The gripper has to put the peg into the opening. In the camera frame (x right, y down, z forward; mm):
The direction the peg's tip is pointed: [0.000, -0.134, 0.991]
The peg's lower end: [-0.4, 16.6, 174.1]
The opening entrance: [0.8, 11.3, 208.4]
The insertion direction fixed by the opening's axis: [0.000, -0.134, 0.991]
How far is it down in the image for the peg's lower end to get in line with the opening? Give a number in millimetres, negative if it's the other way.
-0.6

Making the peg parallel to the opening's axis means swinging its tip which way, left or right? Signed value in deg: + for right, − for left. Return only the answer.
0

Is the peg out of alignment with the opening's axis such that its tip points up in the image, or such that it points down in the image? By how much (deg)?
0°

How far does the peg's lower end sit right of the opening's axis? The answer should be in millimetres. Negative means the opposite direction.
-1.2
